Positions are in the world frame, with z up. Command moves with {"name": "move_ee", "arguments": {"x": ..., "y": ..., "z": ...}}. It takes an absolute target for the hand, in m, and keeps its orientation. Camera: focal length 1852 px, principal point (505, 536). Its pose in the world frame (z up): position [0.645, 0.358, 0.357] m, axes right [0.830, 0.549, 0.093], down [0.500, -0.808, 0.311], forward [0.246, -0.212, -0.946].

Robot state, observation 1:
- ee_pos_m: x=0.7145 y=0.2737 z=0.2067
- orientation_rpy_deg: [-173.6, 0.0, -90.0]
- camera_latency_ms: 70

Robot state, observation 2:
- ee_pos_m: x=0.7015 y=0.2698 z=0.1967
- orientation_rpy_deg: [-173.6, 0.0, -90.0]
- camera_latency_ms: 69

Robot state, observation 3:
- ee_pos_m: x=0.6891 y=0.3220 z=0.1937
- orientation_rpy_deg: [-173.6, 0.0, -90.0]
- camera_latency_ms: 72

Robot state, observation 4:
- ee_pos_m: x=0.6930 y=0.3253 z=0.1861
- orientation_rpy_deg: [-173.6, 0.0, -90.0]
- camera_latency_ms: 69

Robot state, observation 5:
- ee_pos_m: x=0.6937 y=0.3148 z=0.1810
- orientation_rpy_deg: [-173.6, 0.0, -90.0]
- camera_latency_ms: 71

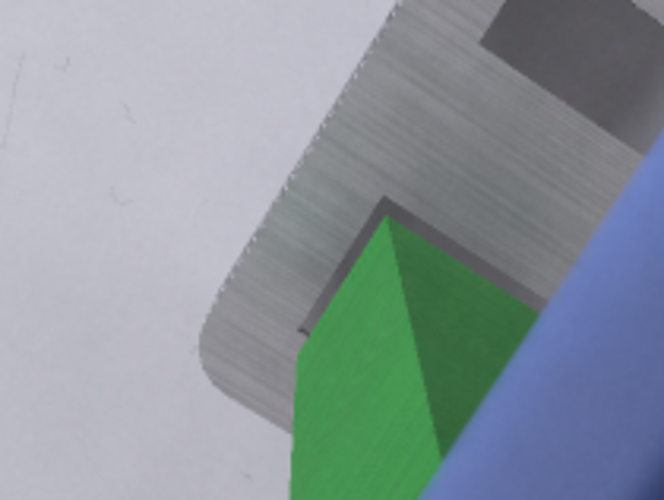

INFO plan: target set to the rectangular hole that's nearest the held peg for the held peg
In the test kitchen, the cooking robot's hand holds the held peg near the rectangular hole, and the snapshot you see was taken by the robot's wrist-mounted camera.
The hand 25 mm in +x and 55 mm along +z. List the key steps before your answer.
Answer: Now at x=0.6937 y=0.3148 z=0.1810
Move by x=0.0250 y=0.0000 z=0.0550
x: 0.6937 + 0.0250 = 0.7187
y: 0.3148 + 0.0000 = 0.3148
z: 0.1810 + 0.0550 = 0.2360
Answer: {"name": "move_ee", "arguments": {"x": 0.7187, "y": 0.3148, "z": 0.2360}}
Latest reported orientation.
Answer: [-173.6, 0.0, -90.0]
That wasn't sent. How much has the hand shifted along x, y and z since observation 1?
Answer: x=-0.0208 y=0.0411 z=-0.0257
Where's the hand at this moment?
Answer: x=0.6937 y=0.3148 z=0.1810
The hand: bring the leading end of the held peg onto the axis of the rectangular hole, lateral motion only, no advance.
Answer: {"name": "move_ee", "arguments": {"x": 0.6939, "y": 0.3150, "z": 0.1810}}
